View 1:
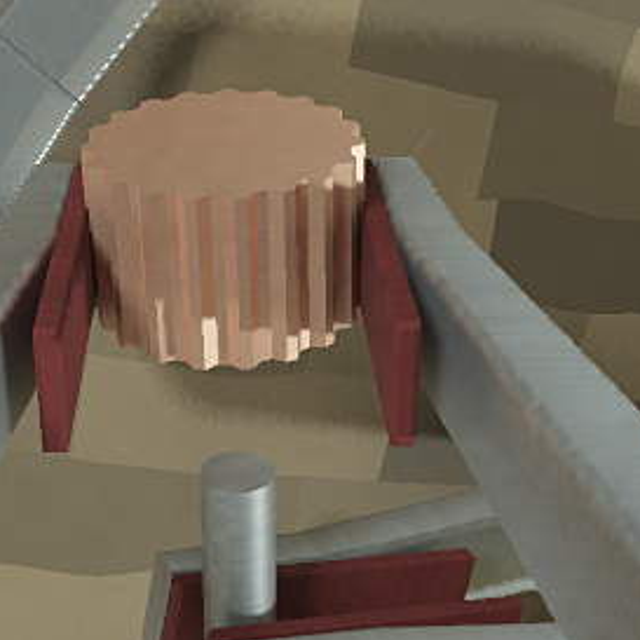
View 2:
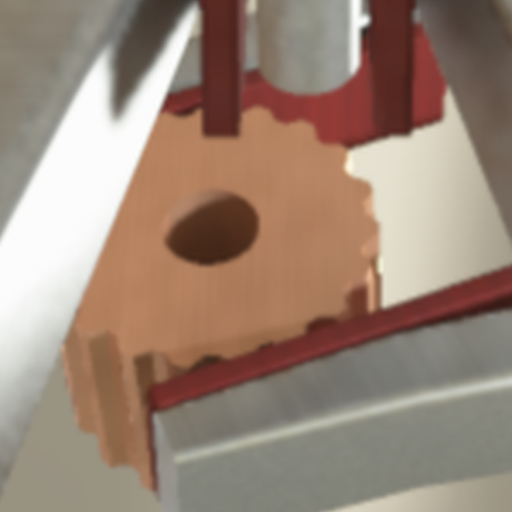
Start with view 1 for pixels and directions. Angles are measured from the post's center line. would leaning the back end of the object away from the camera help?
yes

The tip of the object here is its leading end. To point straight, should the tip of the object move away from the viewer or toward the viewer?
toward

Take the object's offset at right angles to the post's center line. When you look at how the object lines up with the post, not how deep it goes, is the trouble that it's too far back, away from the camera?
Yes

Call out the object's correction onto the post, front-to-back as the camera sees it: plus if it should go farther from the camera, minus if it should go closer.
-8.0 mm
